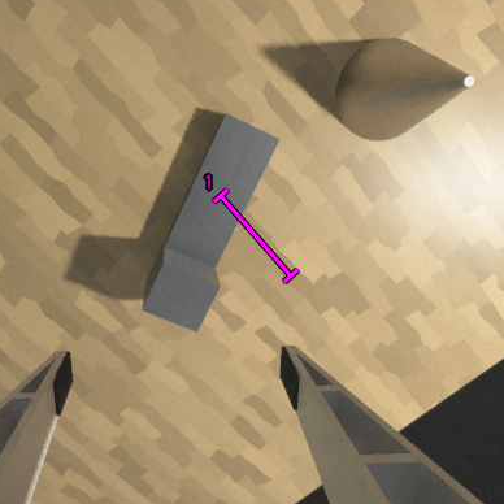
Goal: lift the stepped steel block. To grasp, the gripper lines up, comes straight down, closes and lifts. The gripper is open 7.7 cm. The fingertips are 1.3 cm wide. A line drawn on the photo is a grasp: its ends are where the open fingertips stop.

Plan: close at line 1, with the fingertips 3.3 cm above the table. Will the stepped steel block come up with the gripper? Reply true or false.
false
